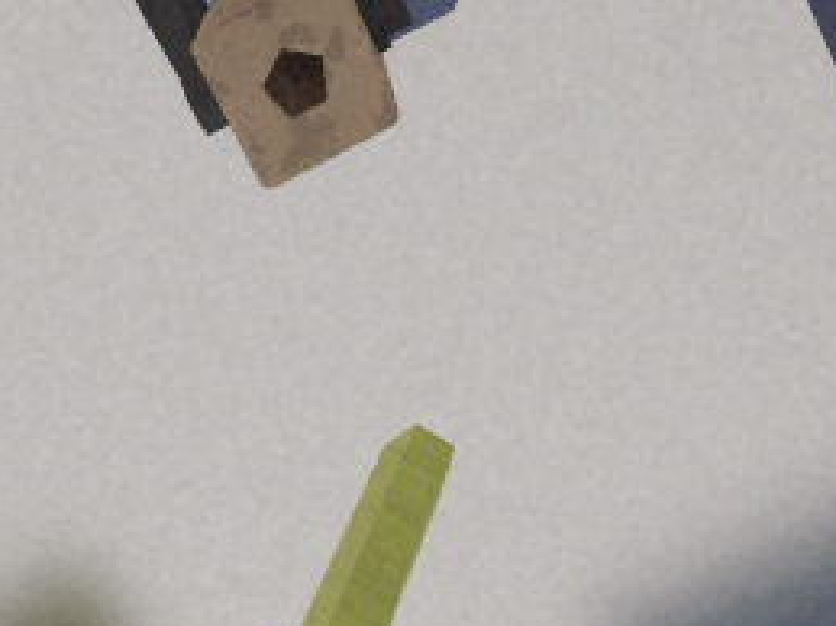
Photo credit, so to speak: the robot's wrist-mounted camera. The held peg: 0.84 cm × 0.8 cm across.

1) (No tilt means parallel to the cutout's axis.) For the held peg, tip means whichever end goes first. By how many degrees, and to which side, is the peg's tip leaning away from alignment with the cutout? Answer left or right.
17 degrees, right

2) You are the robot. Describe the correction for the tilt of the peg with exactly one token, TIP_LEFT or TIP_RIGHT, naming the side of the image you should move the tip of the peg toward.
TIP_LEFT

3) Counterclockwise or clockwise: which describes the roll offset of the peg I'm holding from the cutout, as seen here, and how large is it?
Clockwise, 19°.

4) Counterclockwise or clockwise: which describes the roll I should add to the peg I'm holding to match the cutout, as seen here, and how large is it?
Counterclockwise, 19°.

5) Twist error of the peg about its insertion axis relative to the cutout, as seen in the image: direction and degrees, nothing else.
clockwise 19°

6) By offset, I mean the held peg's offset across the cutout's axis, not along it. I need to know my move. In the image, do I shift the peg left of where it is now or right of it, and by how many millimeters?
Left of it, 15 mm

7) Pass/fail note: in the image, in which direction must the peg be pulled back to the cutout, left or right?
Left

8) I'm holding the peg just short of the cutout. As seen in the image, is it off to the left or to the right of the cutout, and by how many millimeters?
To the right, 15 mm

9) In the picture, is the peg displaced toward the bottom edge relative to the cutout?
Yes

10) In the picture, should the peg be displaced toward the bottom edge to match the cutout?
No

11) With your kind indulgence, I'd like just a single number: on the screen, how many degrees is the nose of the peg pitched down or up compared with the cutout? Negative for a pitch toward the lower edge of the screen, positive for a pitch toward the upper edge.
+8°

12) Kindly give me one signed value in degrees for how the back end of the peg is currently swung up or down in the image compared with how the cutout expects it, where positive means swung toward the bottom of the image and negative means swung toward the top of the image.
+8°

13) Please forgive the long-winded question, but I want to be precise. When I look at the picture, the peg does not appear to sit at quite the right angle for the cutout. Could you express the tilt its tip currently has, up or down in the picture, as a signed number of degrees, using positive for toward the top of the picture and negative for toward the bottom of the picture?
+8°
